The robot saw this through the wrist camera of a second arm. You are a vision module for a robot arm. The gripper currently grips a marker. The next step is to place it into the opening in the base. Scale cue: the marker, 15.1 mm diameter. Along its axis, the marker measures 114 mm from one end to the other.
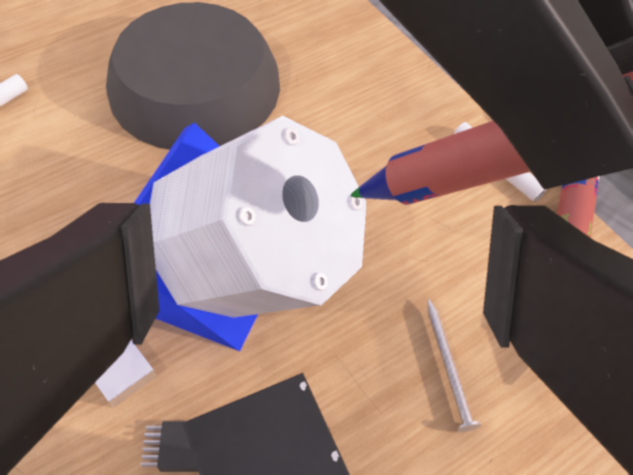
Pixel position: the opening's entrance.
[301, 198]
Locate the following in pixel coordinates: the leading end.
[352, 195]
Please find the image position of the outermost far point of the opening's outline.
[317, 193]
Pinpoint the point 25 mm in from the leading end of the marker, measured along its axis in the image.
[413, 176]
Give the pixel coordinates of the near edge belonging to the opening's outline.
[283, 203]
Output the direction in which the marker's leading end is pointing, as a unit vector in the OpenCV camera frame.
[-0.66, 0.17, 0.73]
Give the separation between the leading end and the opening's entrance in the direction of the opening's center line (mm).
20.3
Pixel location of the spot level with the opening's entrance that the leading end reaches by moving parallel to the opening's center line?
[309, 208]
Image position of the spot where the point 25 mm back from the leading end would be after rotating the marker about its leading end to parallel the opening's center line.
[413, 176]
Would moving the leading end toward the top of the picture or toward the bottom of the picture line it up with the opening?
Up
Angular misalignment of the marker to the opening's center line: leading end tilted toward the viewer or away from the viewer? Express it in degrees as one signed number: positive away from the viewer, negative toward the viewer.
0.0
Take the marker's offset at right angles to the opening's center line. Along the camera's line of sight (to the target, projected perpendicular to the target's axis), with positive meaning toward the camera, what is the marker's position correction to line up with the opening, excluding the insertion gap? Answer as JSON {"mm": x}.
{"mm": 2.4}
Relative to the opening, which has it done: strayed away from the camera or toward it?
away
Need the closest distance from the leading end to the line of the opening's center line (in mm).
4.6
